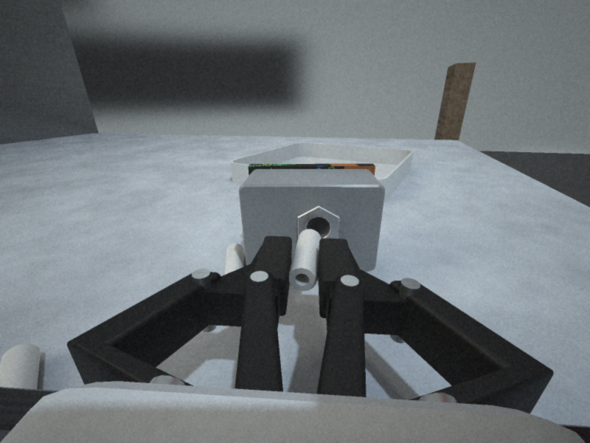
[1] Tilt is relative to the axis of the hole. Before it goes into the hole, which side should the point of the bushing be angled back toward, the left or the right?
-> It should be angled back toward the left.

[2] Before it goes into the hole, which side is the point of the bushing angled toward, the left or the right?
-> It's angled toward the right.

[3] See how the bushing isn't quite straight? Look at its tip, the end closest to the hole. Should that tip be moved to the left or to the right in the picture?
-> Left

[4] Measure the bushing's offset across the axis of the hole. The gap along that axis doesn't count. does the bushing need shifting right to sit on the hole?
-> yes

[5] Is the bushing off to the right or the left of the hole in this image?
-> The left

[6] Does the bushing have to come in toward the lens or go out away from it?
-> in

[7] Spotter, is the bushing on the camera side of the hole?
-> No
